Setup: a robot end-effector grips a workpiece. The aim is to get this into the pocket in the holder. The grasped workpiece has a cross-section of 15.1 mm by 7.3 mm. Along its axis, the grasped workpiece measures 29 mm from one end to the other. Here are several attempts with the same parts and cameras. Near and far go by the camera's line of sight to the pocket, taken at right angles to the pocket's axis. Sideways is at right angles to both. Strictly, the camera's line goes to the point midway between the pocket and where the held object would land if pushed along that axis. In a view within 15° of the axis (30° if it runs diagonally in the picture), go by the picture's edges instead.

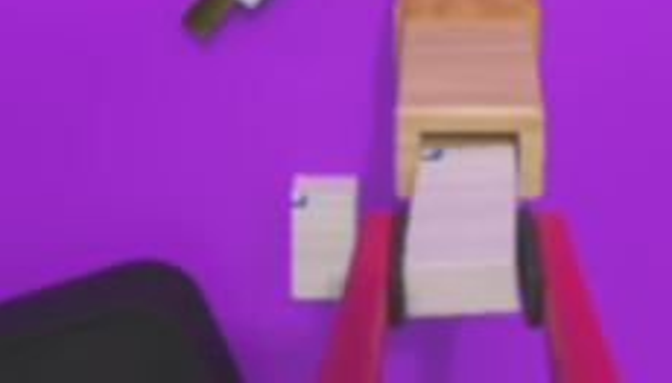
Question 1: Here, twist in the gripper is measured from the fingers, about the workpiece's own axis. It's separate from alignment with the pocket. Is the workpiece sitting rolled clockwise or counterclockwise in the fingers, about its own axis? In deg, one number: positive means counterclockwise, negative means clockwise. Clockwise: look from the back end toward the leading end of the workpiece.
6

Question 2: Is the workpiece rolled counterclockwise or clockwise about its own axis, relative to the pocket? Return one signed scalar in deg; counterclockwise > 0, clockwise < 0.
6

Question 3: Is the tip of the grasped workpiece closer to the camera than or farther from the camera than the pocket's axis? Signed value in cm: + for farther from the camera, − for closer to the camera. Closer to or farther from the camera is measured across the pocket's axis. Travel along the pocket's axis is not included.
0.16
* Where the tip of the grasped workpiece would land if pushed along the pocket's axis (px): [469, 164]

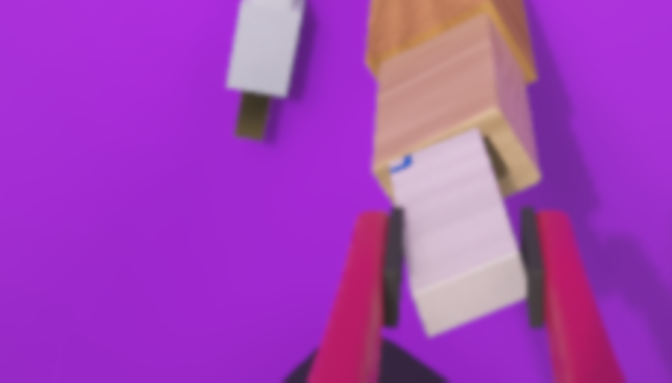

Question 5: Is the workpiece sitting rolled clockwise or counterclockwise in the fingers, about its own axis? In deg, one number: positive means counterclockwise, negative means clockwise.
18

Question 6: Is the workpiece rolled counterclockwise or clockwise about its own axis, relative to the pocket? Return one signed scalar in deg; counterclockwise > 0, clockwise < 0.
-11

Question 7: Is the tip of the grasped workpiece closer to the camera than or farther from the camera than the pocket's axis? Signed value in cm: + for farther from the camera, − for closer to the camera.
-0.50
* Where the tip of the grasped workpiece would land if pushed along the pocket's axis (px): [439, 150]

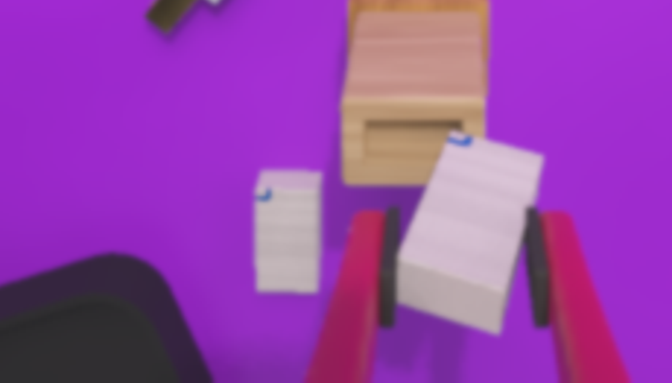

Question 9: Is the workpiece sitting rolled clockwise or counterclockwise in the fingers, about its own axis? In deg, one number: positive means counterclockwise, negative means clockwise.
-7

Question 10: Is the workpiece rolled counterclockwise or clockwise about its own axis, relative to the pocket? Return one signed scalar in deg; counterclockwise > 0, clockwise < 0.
-7

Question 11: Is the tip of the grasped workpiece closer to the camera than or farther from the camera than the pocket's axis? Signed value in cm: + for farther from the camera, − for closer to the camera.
-0.04
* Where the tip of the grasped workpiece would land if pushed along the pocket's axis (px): [492, 140]

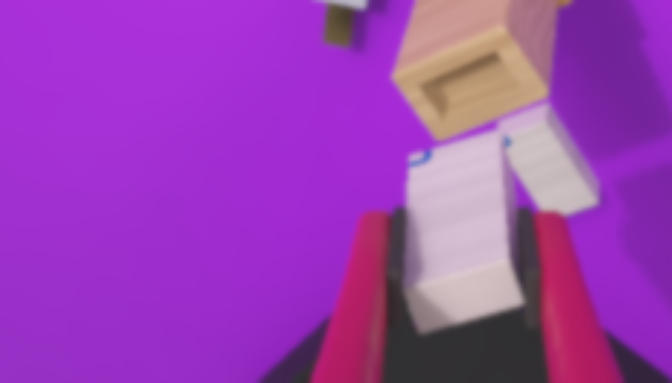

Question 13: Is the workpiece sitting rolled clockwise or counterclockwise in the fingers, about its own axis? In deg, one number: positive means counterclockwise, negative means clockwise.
18

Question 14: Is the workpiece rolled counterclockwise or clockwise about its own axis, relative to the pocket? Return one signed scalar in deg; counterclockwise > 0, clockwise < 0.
-14

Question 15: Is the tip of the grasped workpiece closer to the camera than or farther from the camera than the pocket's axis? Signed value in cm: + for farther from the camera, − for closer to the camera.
0.14
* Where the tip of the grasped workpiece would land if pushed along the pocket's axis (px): [474, 94]

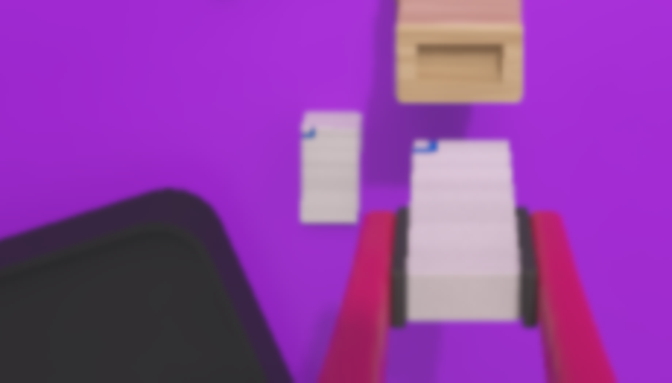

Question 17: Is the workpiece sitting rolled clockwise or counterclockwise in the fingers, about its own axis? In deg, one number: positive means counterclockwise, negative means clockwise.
0

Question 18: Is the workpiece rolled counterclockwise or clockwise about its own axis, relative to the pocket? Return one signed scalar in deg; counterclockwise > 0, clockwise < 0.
0

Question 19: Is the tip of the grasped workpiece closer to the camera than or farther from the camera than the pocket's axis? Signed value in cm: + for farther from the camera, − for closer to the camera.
0.00
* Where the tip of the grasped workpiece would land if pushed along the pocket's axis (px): [459, 65]

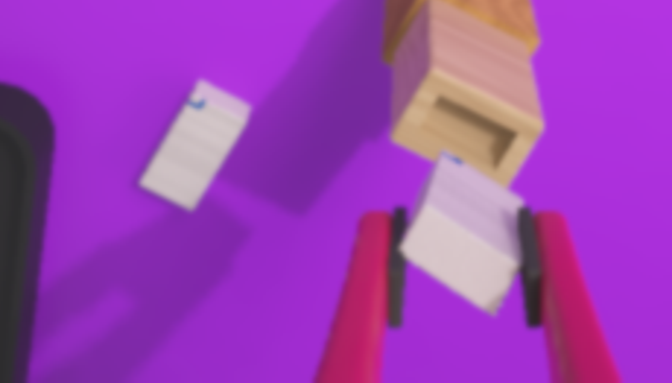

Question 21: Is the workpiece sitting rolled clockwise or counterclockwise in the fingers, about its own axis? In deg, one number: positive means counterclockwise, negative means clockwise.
-30

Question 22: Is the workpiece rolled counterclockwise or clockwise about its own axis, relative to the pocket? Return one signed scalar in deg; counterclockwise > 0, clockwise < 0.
-1

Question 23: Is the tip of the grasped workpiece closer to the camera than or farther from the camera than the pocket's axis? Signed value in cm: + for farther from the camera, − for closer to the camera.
-0.16
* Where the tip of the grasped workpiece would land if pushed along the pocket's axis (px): [466, 125]

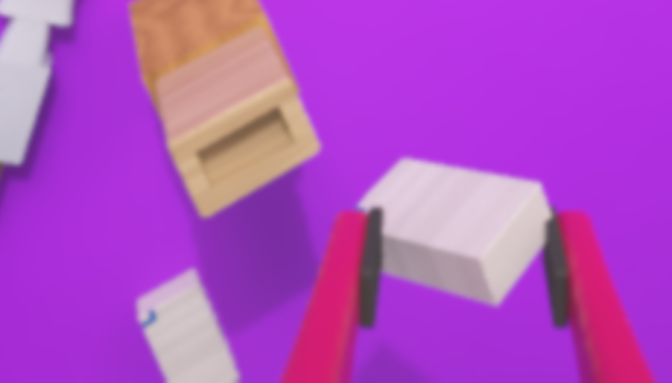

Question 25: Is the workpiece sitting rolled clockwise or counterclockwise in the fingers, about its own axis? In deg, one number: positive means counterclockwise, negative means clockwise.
30

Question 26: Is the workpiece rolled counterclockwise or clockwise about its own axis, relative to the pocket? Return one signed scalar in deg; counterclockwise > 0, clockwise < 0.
-2
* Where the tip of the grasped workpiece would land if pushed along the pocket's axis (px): [328, 119]

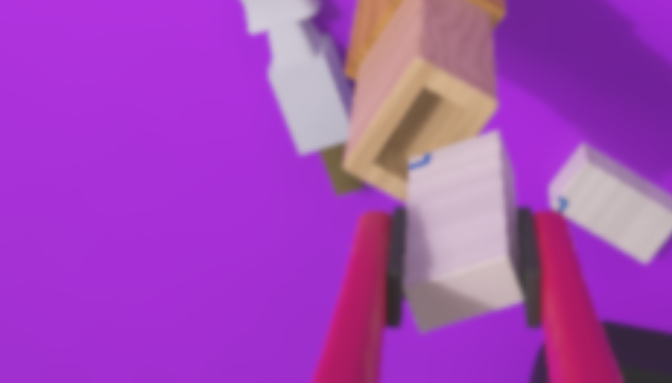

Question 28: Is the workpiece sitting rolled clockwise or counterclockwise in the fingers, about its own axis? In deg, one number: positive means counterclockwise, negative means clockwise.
20

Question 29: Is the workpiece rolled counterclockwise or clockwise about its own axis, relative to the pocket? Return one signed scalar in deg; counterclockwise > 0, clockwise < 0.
-38

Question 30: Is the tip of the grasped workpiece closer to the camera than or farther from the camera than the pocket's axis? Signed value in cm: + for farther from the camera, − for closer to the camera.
0.27
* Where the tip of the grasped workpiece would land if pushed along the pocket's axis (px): [461, 152]
